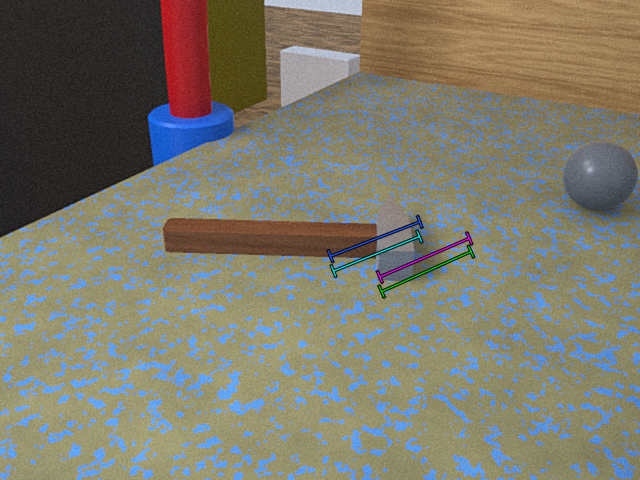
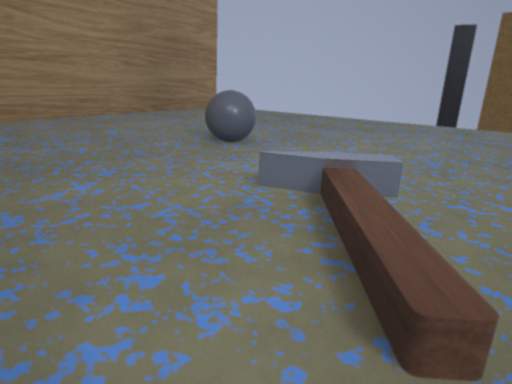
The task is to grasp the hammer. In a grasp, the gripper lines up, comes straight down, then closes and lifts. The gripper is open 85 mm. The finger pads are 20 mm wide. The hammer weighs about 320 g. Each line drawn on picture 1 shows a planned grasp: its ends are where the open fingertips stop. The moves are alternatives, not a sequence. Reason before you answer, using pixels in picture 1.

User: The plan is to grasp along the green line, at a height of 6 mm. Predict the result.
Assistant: Open fingertips: (381, 291) and (470, 251)
Way in: clear.
The fingers overlap it by 17 mm from their tips.
They meet a corner or a slope.
That's too steep for friction to hold.
Answer: It slips out as the fingers close.

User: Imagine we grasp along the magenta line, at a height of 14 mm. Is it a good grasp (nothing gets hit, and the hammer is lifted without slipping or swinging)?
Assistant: Open fingertips: (379, 276) and (469, 238)
Way in: clear.
The fingers overlap it by 9 mm from their tips.
They only catch its edge, so the first finger pushes it aside.
Answer: No.
